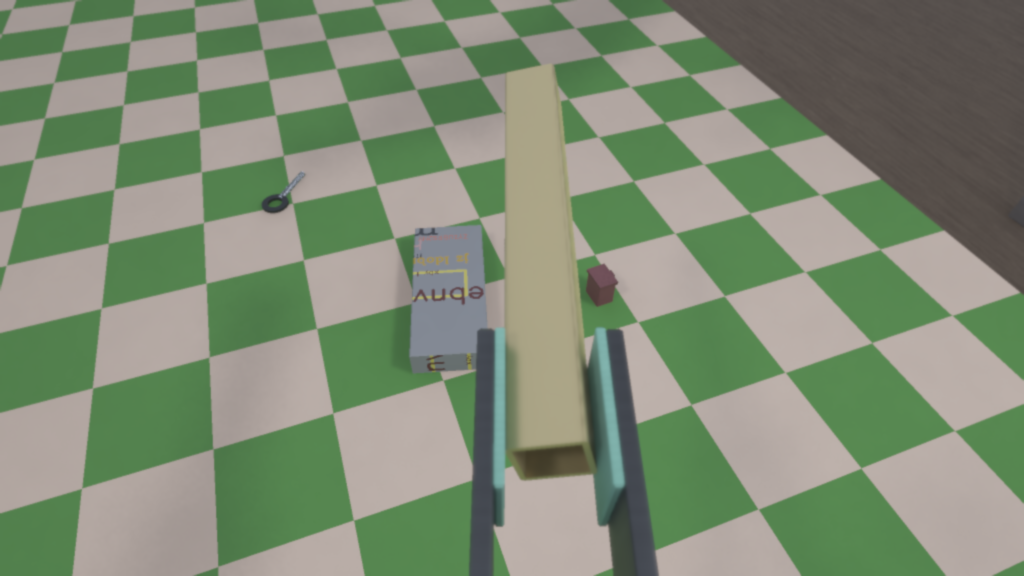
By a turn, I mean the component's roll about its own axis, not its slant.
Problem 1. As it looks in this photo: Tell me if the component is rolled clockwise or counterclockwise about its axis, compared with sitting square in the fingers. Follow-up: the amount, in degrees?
counterclockwise, 13.5°

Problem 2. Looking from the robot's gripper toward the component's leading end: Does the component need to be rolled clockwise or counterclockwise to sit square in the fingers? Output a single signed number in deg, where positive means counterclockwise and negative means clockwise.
-13.5

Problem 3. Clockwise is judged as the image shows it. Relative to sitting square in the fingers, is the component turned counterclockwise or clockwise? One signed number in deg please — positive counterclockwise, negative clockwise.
13.5
